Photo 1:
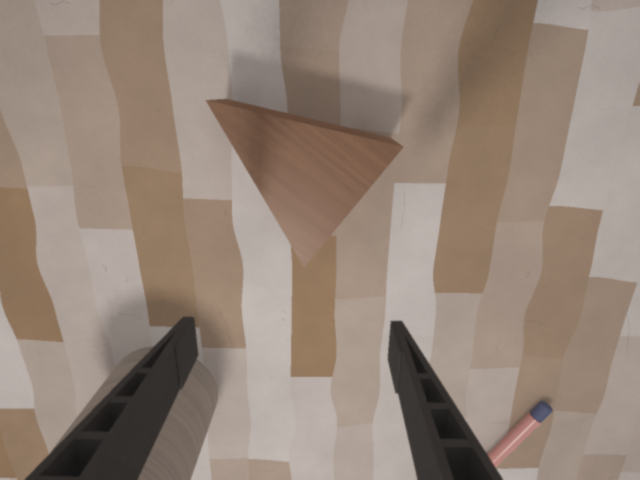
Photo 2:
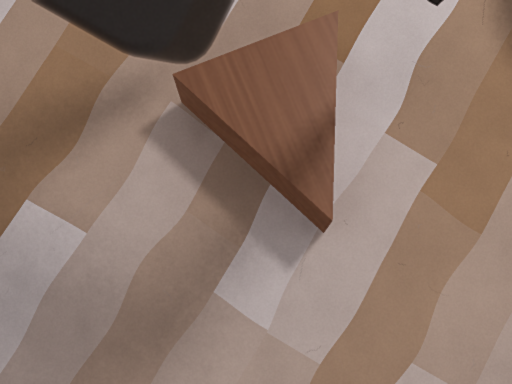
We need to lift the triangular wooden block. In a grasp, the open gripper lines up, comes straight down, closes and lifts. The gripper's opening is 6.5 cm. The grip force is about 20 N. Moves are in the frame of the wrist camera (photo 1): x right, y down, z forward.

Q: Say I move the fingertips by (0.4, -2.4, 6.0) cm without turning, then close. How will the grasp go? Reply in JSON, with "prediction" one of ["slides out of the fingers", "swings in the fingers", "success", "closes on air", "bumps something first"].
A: {"prediction": "closes on air"}
